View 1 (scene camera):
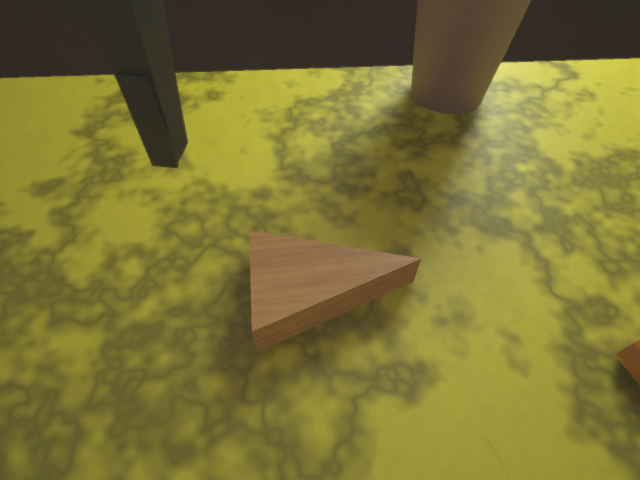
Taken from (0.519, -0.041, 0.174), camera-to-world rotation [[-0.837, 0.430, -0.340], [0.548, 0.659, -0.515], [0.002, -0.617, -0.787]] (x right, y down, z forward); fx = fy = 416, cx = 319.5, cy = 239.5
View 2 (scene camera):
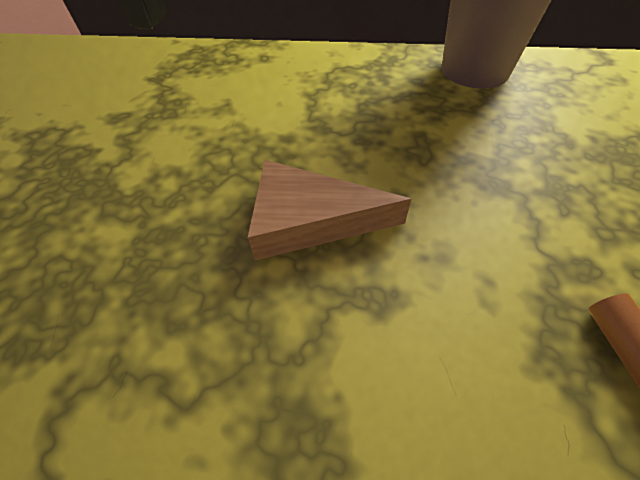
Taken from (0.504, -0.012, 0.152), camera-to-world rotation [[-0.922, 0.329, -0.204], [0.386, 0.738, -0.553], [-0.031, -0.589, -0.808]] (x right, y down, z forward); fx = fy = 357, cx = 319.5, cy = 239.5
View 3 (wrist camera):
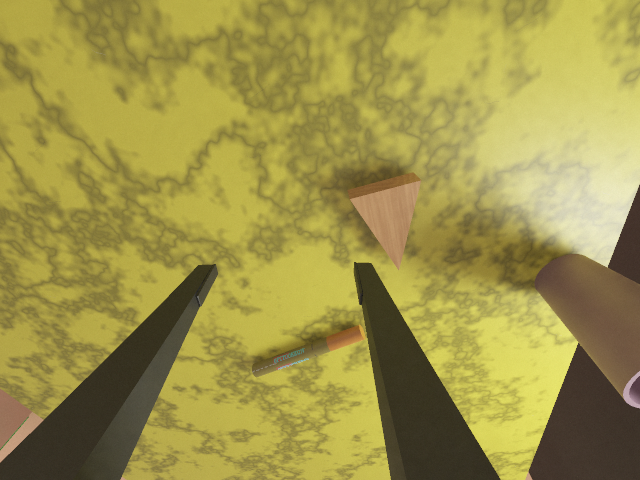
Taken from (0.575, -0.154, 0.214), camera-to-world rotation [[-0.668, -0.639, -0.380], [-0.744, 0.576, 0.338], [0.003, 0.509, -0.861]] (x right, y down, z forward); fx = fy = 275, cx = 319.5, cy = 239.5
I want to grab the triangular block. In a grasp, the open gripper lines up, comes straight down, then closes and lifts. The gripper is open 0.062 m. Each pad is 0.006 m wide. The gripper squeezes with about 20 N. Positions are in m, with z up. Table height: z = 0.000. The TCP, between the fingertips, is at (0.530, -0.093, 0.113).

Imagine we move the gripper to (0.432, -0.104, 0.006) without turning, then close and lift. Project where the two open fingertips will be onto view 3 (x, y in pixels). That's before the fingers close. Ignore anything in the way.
(349, 255) and (417, 255)

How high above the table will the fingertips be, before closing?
0.006 m

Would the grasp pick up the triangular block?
Yes

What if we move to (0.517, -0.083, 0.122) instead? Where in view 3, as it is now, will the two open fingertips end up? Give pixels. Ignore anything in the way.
(219, 309) and (355, 307)

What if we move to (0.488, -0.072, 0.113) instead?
(257, 335) and (372, 334)

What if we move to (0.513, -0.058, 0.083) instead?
(219, 286) and (320, 285)

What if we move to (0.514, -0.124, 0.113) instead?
(291, 252) and (432, 251)

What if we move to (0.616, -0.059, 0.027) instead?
(120, 137) and (215, 135)

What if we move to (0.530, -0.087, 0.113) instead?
(209, 275) and (344, 273)

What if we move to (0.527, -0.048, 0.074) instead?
(197, 273) and (295, 271)

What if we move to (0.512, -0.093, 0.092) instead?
(255, 265) and (369, 263)
